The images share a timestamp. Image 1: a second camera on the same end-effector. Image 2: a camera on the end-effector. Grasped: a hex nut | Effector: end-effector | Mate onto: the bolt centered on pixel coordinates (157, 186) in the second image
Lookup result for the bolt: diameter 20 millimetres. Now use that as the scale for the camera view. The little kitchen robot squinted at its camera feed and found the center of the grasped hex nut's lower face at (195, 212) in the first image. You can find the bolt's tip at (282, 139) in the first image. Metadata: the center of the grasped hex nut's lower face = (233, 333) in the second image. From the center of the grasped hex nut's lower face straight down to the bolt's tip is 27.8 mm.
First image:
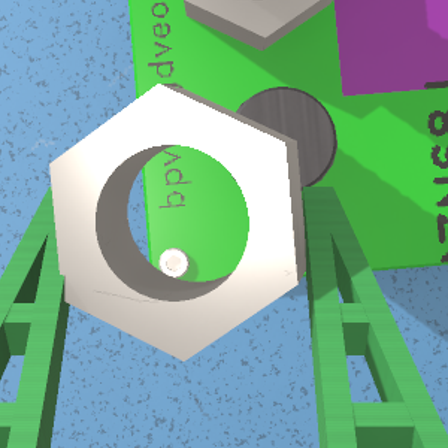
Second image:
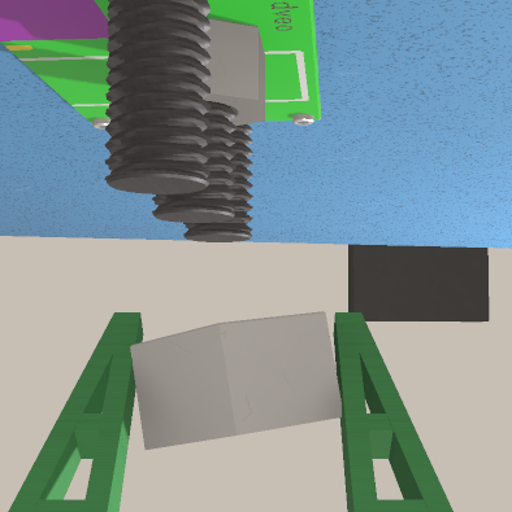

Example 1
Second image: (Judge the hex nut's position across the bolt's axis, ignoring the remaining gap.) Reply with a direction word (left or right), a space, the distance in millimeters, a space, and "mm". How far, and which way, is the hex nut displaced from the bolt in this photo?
right 14 mm
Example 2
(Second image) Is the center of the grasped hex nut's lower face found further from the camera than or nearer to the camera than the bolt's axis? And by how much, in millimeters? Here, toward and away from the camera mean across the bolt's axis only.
14 mm nearer
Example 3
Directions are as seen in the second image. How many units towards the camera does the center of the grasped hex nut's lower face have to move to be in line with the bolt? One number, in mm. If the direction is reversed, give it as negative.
-14
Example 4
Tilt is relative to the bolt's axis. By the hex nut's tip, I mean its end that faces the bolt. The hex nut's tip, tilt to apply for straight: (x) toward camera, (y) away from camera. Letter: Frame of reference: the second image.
x
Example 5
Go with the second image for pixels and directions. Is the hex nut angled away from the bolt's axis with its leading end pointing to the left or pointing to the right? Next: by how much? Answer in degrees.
9° left
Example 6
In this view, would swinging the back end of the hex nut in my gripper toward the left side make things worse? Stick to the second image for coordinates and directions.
No
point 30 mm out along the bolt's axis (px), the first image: (295, 124)
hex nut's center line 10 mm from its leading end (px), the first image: (182, 218)
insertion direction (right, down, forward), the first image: [0.00, 0.05, 1.00]
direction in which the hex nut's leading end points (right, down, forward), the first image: [0.16, -0.03, 0.99]
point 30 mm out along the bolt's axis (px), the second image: (156, 345)
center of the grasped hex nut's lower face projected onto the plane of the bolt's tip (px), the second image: (234, 172)
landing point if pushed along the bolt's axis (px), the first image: (199, 212)
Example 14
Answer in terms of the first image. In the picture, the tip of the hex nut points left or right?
right
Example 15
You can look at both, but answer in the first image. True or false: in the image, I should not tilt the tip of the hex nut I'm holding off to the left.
False
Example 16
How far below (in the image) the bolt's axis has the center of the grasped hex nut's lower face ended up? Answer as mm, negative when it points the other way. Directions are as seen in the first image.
+13
